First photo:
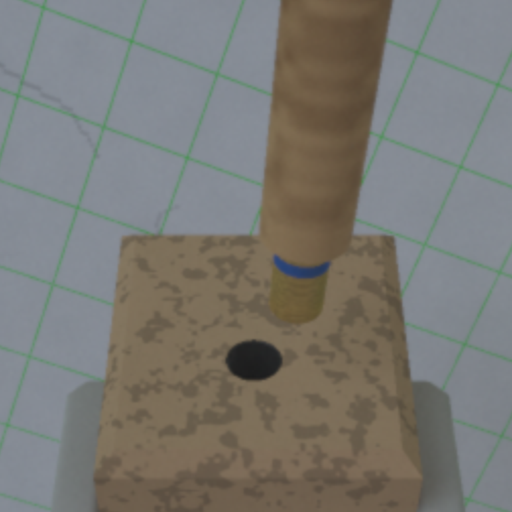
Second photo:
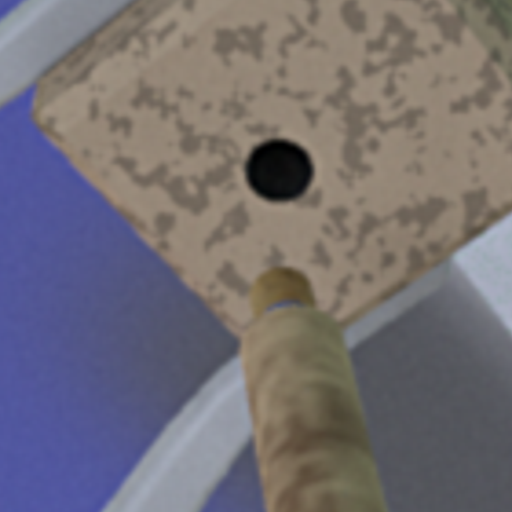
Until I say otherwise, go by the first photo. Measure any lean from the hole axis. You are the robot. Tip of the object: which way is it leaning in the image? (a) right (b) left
b

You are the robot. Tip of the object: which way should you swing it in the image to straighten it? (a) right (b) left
a

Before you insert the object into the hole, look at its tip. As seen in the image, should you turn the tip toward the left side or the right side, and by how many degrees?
The right side, 4.4 degrees

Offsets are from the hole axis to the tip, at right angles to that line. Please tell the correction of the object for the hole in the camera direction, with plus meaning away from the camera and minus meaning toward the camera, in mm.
+3 mm

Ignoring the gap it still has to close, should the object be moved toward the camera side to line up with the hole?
No

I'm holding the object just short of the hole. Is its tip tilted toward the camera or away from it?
Toward the camera.

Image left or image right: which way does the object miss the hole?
Image right
